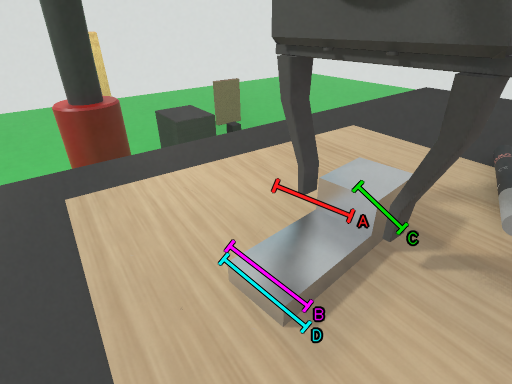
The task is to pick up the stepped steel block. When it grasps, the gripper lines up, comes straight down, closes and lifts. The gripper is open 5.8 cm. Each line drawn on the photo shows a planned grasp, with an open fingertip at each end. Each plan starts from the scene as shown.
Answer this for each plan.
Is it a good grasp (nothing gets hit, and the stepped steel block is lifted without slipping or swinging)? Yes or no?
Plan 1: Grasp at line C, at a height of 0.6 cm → No
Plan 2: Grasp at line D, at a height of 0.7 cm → No
